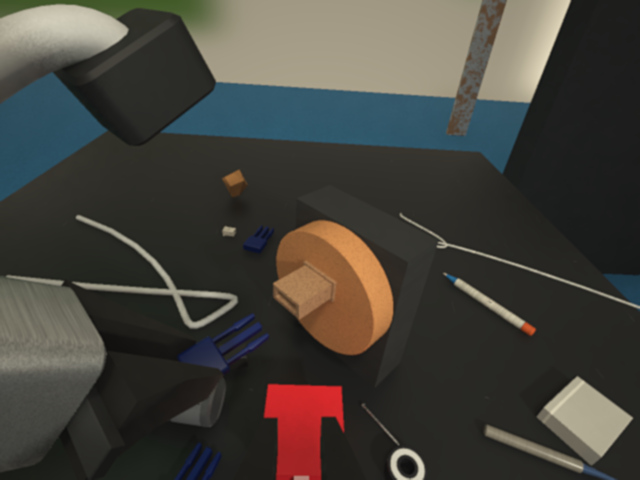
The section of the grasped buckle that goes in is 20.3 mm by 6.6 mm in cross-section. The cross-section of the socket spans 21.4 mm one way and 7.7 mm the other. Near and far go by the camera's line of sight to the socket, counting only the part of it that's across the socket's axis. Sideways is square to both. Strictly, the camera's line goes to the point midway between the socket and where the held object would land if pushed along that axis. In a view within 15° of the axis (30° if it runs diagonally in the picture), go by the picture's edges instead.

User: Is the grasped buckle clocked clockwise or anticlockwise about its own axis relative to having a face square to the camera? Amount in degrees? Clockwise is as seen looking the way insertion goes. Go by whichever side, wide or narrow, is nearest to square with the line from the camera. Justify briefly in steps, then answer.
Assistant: Across its tip, its midline runs from (252, 315) to (268, 337)
Square to the camera, that would run from (253, 313) to (268, 338)
So it's rolled about 17° anticlockwise
=> 17° anticlockwise

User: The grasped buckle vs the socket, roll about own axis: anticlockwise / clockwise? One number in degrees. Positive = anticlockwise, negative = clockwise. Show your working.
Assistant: Across its tip, its midline runs from (252, 315) to (268, 337)
Matched to the socket, that would run from (253, 317) to (268, 335)
So it's rolled about 18° clockwise
=> -18

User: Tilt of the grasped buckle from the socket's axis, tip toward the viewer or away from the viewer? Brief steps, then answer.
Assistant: If it were straight, the grasped buckle would be seen about 68° from end-on
It's seen about 77° from end-on
Its tail end leans 77 - 68 = 9° away from the viewer, so its tip points toward the viewer
=> Toward

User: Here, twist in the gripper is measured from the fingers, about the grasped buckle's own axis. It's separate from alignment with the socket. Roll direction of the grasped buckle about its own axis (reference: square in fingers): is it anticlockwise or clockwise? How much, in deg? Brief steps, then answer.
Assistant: Across its tip, its midline runs from (252, 315) to (268, 337)
Square in the fingers, that would run from (252, 316) to (268, 335)
So it's rolled about 15° clockwise
=> 15° clockwise
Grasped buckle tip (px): (260, 326)
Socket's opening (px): (285, 301)
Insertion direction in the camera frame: [0.71, -0.37, 0.60]
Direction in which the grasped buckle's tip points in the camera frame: [0.76, -0.44, 0.47]
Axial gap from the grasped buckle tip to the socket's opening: 23.5 mm
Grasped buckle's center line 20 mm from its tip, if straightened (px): (233, 343)
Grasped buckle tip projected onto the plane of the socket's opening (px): (288, 308)
